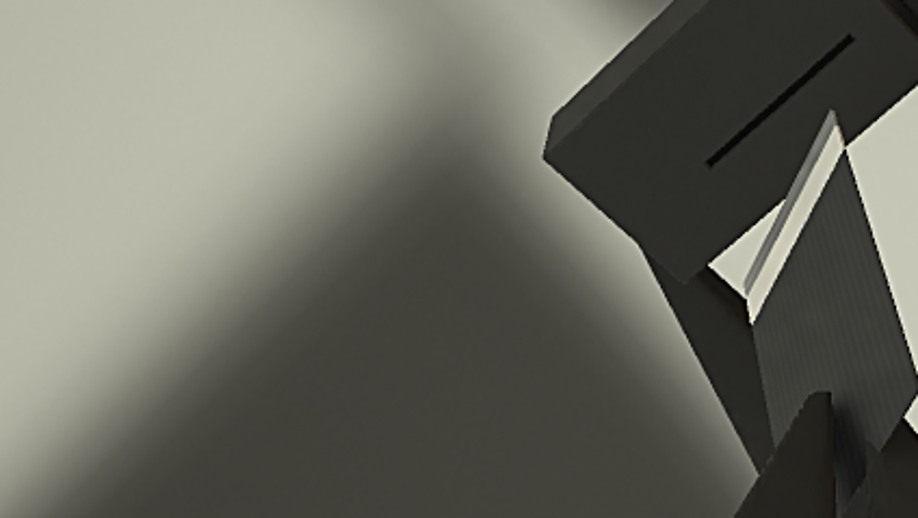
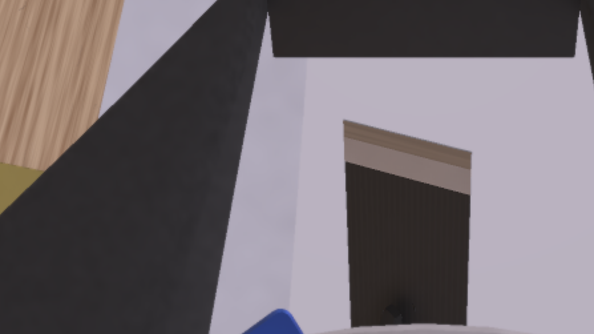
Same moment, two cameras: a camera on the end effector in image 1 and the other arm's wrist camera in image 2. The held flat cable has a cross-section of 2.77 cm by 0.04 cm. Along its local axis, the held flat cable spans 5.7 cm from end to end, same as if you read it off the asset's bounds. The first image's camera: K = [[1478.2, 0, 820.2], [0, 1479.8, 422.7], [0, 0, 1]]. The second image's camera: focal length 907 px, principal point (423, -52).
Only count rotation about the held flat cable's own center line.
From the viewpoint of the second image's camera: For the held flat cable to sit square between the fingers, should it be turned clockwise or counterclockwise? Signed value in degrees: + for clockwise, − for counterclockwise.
29

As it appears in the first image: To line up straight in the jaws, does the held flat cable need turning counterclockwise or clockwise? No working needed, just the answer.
Counterclockwise

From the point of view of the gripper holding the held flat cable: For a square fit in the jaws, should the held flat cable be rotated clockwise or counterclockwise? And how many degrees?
Counterclockwise, 29°
